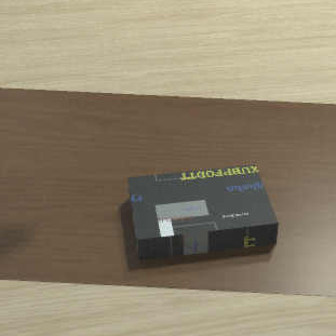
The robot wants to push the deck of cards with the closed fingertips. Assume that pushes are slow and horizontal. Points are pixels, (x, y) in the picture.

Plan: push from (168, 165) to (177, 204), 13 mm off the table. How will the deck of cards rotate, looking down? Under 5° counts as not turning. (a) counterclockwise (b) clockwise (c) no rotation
a

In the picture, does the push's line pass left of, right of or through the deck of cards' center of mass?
Left of it

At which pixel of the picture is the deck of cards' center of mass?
(200, 209)

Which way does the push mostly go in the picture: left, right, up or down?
down
